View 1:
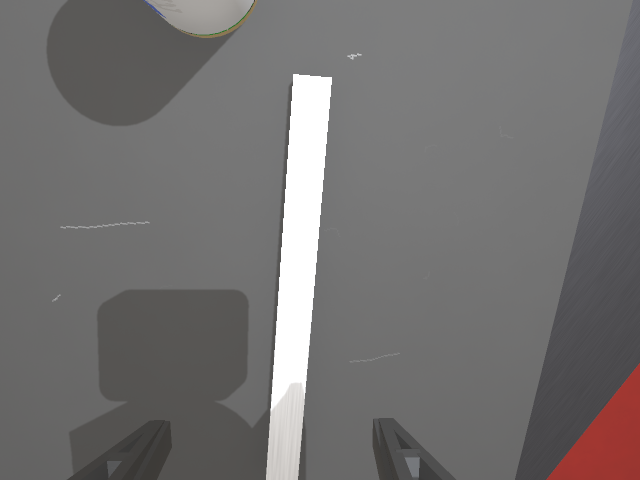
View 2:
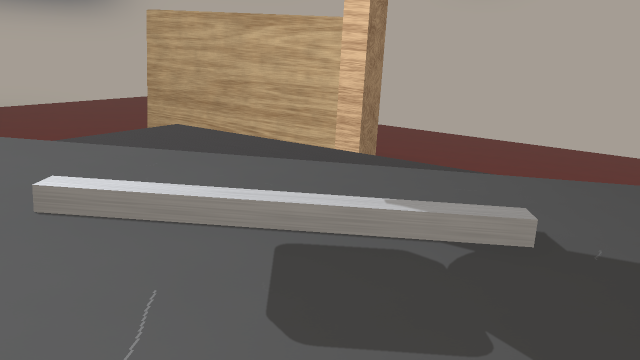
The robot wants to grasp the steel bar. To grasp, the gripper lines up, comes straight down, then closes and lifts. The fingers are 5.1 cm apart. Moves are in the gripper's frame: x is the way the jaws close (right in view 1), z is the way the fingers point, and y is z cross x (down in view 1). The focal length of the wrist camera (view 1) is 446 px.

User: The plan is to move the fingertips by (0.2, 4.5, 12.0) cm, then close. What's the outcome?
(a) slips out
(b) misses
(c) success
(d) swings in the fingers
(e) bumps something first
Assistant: c

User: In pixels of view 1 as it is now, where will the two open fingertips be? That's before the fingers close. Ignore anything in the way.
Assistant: (249, 369) and (344, 368)

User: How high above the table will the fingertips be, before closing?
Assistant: 0.5 cm

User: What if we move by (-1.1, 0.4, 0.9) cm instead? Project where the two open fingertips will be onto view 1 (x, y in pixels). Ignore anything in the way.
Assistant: (143, 426) and (329, 424)

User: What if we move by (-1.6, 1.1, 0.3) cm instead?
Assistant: (117, 465) and (309, 462)

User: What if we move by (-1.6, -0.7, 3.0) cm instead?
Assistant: (149, 355) and (310, 354)

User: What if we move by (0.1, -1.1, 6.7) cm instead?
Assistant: (223, 302) and (351, 302)

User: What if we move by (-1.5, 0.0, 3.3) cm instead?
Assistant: (155, 370) and (312, 369)
